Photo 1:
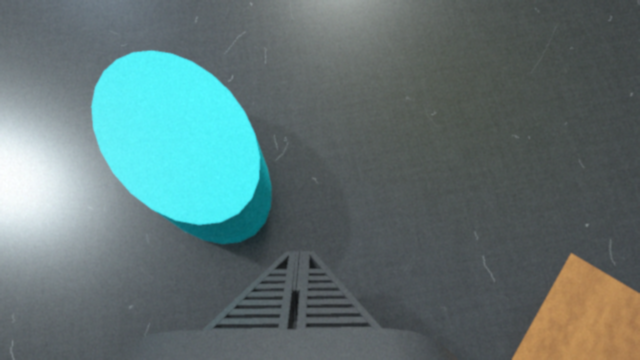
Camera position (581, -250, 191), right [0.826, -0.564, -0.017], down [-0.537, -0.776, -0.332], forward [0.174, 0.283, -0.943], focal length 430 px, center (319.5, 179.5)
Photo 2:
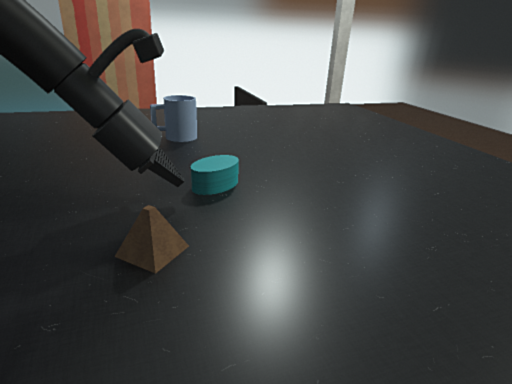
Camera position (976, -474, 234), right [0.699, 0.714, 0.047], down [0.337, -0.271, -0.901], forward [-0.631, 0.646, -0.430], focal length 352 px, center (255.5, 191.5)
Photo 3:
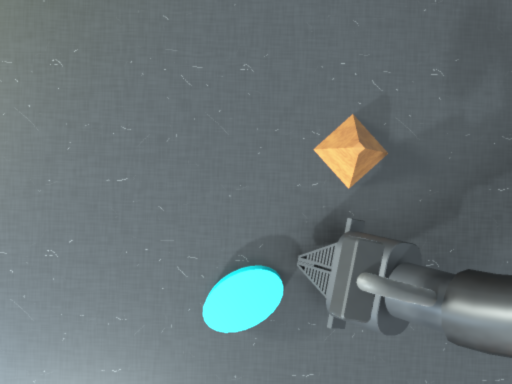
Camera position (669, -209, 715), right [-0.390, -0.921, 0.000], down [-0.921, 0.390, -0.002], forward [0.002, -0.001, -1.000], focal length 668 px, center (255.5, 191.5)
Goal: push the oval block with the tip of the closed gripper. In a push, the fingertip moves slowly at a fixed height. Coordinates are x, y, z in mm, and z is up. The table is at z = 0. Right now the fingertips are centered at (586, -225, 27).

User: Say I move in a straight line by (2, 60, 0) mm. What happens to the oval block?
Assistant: It slides, and turns counterclockwise by about 10° (seen from above).

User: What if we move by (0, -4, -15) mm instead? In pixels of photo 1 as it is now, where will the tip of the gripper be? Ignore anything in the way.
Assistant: (308, 280)

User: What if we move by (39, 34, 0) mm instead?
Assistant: (332, 144)

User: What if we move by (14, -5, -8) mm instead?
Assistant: (336, 259)

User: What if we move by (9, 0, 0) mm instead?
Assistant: (321, 252)

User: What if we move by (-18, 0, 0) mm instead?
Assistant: (260, 293)
